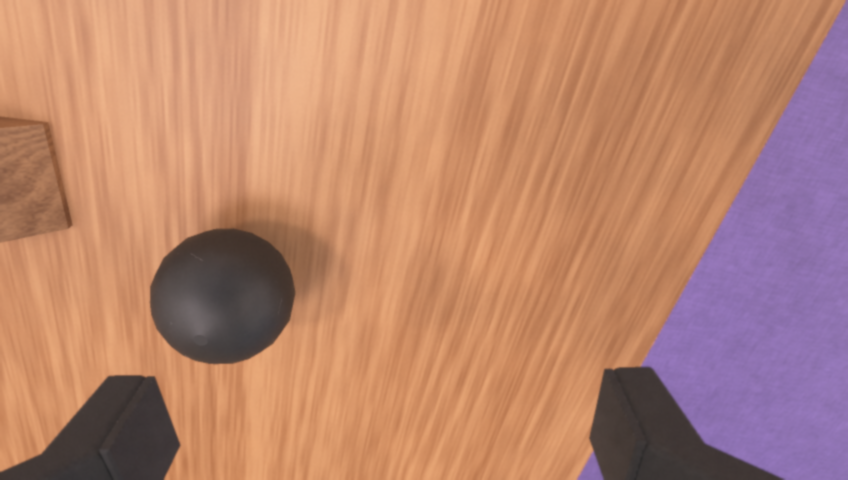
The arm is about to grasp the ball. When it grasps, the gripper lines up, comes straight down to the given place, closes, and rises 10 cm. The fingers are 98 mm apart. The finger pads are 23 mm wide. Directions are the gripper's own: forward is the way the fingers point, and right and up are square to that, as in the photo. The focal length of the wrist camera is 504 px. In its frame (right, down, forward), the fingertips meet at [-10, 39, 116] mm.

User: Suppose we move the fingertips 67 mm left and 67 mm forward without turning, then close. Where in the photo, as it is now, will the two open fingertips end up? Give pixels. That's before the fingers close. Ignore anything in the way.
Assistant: [60, 261] and [343, 256]

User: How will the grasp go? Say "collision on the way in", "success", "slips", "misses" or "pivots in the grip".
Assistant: slips

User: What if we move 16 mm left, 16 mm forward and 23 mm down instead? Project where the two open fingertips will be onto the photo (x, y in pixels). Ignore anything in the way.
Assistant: [158, 425] and [508, 419]

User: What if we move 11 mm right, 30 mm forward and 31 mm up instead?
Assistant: [230, 227] and [619, 221]
